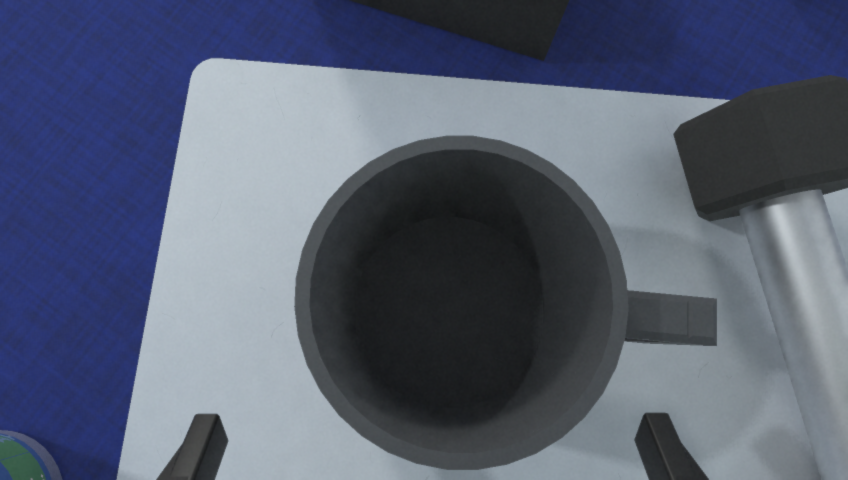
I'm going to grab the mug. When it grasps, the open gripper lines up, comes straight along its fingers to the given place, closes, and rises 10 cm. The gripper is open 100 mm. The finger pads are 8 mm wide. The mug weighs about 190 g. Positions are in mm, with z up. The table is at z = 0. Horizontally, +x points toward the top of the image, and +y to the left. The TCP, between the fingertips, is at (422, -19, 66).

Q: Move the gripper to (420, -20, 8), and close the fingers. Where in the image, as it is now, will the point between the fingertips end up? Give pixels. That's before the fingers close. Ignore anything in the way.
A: (432, 404)

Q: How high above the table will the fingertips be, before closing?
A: 8 mm

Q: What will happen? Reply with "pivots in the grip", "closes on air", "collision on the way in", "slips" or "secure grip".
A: slips

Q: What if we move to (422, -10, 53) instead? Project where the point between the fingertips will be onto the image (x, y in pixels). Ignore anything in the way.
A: (396, 418)

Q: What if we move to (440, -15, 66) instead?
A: (413, 349)

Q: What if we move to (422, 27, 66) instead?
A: (237, 426)

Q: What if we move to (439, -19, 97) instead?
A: (431, 360)
